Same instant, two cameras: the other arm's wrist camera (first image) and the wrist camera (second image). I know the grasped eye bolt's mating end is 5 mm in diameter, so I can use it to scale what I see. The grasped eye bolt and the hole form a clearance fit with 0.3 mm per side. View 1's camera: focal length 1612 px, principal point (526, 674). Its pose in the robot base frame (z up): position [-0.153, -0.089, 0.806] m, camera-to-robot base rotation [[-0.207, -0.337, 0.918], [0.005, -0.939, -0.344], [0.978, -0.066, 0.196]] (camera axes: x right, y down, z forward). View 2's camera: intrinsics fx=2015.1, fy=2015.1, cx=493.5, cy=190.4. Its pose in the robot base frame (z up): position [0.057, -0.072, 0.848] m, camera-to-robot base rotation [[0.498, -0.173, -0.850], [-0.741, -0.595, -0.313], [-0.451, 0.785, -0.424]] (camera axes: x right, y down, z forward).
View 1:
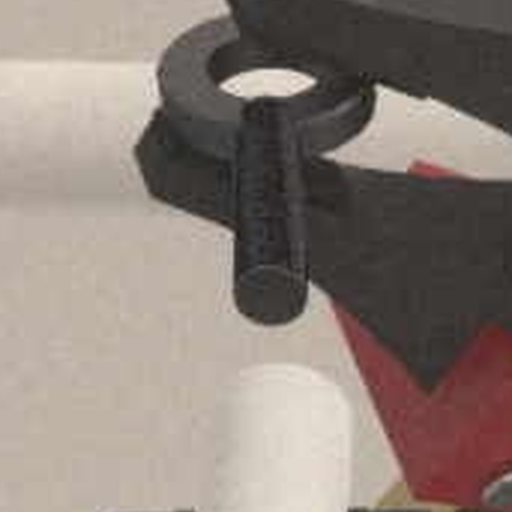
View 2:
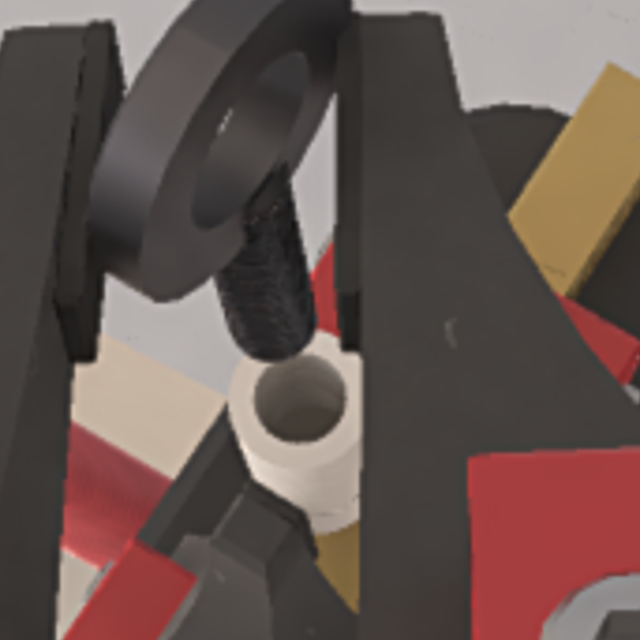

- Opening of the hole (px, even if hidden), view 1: (282, 419)
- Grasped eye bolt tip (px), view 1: (270, 298)
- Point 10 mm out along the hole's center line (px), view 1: (289, 322)
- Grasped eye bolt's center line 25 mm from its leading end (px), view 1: (267, 86)
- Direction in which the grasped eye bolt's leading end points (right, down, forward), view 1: [0.11, 0.78, -0.62]
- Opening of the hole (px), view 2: (300, 398)
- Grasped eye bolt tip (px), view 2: (273, 323)
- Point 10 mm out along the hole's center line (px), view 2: (289, 356)
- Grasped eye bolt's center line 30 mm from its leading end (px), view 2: (211, 78)
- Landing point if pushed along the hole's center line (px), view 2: (285, 368)
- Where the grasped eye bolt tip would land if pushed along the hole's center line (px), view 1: (262, 396)
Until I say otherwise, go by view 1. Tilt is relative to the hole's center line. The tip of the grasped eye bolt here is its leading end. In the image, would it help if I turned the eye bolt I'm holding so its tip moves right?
No
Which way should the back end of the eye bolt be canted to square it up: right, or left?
It should be canted right.
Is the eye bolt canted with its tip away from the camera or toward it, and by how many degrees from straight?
Tip away from the camera, 2.9°
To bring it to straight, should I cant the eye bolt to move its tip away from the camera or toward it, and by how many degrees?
Tip toward the camera, 2.9°
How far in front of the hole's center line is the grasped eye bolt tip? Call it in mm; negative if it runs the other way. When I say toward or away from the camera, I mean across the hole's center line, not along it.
2
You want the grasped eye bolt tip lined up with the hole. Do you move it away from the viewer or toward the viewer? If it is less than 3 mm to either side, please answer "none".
none
